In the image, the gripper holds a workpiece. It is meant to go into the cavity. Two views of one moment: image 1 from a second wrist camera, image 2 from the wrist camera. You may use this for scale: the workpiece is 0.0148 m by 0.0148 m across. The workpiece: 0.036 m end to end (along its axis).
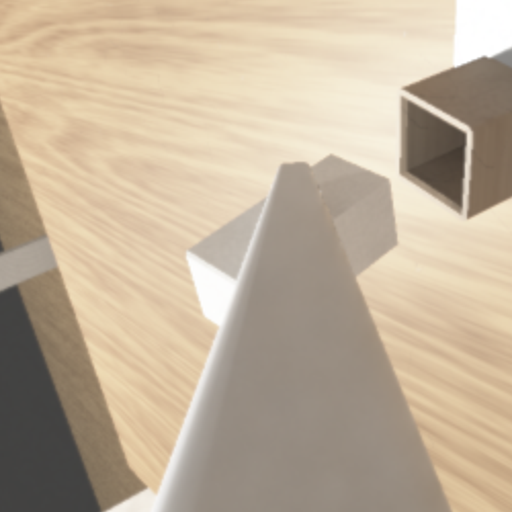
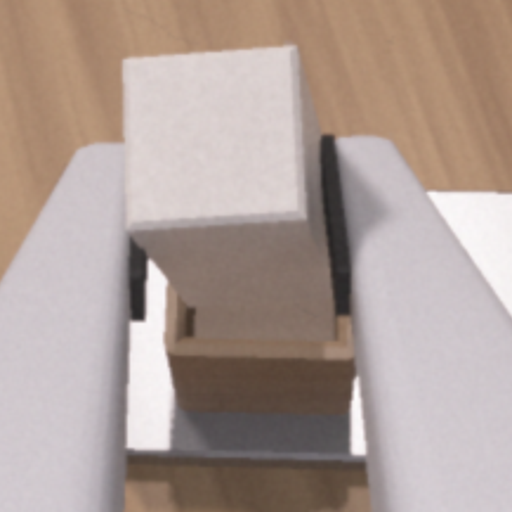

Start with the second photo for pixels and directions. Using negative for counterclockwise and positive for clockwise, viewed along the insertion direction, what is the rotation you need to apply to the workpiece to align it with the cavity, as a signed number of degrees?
+3°
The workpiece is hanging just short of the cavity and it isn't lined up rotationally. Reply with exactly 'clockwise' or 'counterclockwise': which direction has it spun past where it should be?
counterclockwise
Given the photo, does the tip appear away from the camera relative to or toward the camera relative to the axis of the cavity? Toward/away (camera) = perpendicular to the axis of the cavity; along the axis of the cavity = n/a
Toward
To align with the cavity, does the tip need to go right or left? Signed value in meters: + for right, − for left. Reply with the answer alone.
0.0003
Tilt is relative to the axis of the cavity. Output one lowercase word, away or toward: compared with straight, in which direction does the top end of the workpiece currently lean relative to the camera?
toward
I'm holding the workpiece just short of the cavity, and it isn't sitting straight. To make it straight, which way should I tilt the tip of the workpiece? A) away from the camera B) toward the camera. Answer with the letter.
B
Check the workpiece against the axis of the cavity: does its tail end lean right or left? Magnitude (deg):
6° left
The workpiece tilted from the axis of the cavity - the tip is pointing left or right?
Right
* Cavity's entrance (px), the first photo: [431, 154]
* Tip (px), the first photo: [366, 197]
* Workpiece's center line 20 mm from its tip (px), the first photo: [288, 253]
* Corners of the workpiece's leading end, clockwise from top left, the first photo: [335, 155], [390, 179], [397, 238], [345, 213]
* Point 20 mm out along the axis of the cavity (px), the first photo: [350, 191]
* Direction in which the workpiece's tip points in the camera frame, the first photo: [0.72, -0.50, 0.48]
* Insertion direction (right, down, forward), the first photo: [0.82, -0.37, 0.44]
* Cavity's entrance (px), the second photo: [263, 263]
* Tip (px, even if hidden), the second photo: [258, 231]
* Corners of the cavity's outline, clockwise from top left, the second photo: [190, 191], [339, 194], [338, 338], [184, 335]
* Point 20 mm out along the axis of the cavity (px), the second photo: [260, 195]
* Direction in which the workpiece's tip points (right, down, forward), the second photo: [0.12, 0.28, 0.95]
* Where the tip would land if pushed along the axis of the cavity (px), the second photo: [261, 292]
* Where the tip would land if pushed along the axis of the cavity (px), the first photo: [442, 162]
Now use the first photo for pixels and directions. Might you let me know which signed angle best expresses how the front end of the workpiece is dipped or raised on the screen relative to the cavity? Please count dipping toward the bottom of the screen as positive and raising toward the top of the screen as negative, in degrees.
-9°
